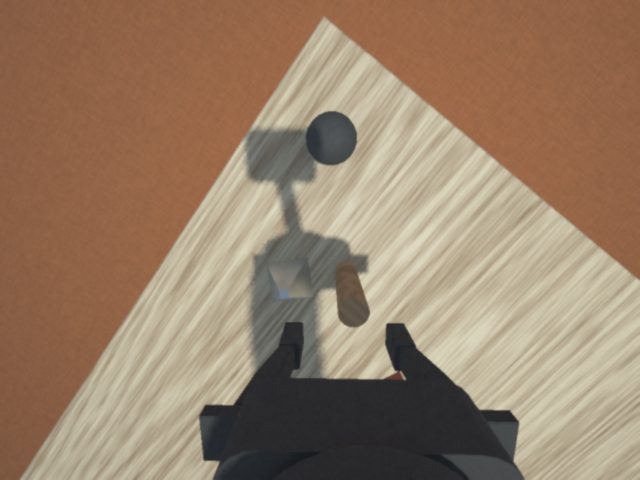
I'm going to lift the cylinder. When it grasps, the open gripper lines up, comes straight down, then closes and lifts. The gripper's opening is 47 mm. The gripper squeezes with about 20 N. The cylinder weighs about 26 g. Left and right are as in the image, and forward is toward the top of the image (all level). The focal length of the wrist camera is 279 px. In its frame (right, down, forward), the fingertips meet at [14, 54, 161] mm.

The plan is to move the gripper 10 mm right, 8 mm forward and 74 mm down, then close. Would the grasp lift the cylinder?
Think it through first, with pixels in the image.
Open fingertips: [323, 278] and [380, 278]
Their height above the table: 67 mm
Way in: clear.
The fingers overlap it by 31 mm from their tips.
They only catch its edge, so the first finger pushes it aside.
Answer: No.

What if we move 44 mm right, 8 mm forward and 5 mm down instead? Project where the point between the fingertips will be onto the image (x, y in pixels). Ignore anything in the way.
[419, 318]

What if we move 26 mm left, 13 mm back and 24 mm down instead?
[304, 332]
